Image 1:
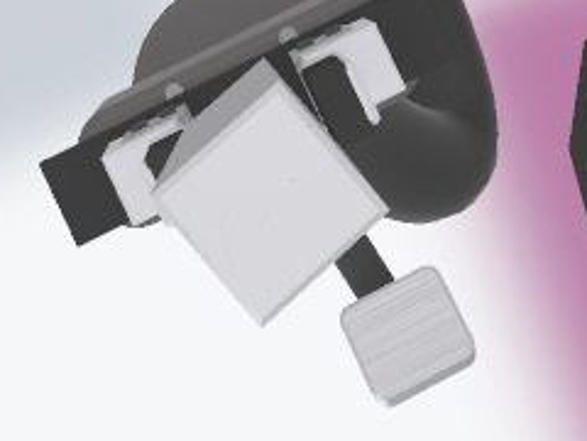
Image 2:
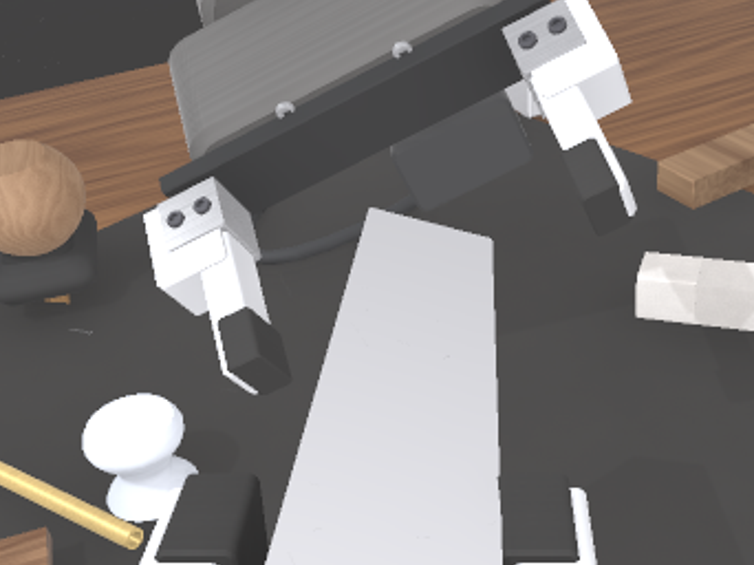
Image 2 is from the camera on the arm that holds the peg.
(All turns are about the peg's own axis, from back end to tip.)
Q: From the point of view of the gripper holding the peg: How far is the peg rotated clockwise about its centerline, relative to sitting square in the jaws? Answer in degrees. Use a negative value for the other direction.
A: 15

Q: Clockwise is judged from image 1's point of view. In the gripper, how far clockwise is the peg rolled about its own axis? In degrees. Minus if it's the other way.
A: -15
